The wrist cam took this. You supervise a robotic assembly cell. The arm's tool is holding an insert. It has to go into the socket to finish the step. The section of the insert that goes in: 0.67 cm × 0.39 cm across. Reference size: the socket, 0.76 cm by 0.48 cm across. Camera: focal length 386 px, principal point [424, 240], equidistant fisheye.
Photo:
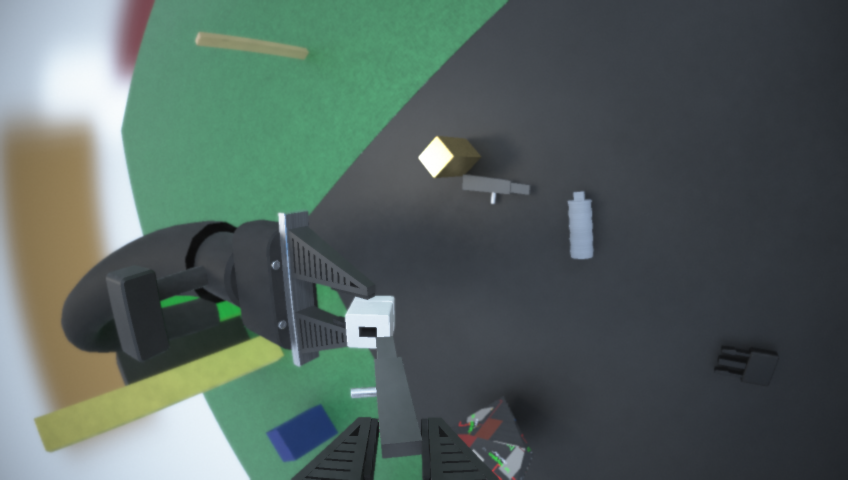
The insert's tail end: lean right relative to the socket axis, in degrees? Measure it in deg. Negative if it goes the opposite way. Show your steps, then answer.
Leading end at [384, 340]
50 mm back along its center line: [400, 442]
If it were straight, that would be at [364, 421]
The difference has a component of 42.2 px right
At about 3.62 px/mm, that's 42.2 / 3.62 = 11.7 mm
Its tail end leans asin(11.7 / 50) = 14° that way, so its leading end points left
Answer: 14
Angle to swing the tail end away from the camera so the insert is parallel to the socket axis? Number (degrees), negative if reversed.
-6
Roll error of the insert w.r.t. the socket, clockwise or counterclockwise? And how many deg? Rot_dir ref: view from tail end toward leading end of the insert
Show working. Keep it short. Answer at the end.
Across its leading end, its midline runs from [375, 341] to [393, 339]
Matched to the socket, that would run from [375, 341] to [393, 339]
So it's rolled about 0°
Answer: 0 degrees
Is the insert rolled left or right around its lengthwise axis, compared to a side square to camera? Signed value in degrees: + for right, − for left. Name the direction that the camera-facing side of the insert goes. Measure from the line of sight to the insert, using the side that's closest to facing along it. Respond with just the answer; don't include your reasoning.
5
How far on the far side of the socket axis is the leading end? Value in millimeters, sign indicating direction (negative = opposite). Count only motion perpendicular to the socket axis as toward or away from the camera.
-4.4
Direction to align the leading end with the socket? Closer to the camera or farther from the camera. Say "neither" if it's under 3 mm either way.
Farther
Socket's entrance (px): [367, 332]
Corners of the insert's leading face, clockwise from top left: [375, 337], [392, 335], [393, 343], [376, 345]
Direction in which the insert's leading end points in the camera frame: [-0.17, -0.37, 0.91]
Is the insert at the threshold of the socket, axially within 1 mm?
No
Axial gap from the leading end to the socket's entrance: 11.4 mm
